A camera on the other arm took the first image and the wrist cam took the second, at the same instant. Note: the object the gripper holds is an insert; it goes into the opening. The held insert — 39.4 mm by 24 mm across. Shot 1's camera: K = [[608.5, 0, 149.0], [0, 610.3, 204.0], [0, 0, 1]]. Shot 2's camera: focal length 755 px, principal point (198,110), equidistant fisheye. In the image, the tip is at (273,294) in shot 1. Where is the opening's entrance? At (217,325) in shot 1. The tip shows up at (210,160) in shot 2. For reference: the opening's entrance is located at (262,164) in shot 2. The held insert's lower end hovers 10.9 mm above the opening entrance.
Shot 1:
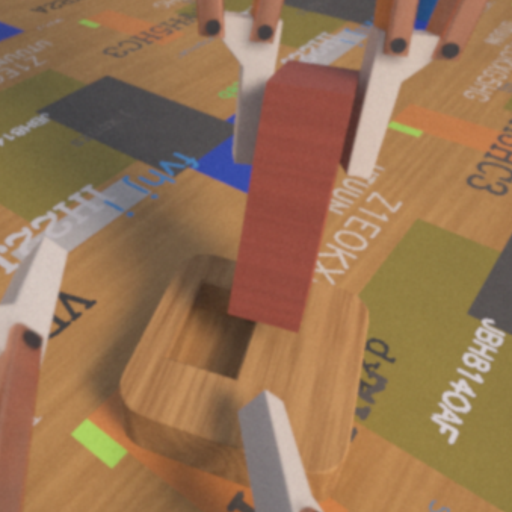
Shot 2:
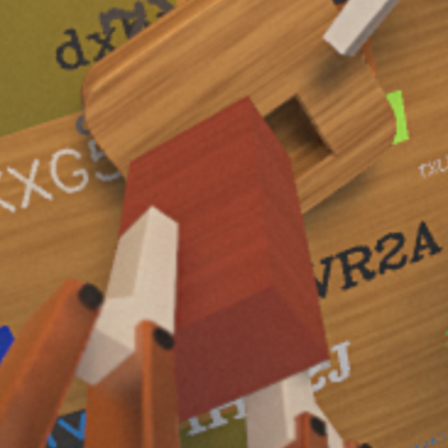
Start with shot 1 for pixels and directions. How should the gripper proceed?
Swing the insert's rear end 2° left and 14° towards the camera, pivoting on its tip. Move the insert 18 mm left and 9 mm towards the camera. Then guide it straight in.
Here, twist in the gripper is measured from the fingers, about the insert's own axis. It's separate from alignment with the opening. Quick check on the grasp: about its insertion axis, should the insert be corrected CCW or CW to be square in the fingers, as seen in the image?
CCW
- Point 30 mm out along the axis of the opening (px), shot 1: (223,265)
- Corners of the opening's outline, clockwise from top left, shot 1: (202,280), (263,297), (235,377), (167,356)
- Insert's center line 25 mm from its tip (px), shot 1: (285,233)
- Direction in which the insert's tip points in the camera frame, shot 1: [-0.08, 0.91, 0.42]
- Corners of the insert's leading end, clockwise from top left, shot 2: (129,161), (247,94), (290,158), (175,219)
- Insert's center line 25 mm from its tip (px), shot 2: (211,209)
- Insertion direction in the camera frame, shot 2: [-0.21, -0.32, 0.92]
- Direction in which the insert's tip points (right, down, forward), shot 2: [0.00, -0.45, 0.89]
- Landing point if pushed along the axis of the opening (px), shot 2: (202,146)
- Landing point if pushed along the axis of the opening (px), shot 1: (269,314)
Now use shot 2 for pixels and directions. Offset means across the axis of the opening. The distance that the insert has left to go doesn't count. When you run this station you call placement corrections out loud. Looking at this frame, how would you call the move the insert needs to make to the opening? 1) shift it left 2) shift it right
2
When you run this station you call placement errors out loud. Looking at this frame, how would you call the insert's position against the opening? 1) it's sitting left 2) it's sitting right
1
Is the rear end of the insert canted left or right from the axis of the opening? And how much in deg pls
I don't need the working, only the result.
12° left
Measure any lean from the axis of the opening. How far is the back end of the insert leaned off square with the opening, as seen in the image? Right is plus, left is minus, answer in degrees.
-12°
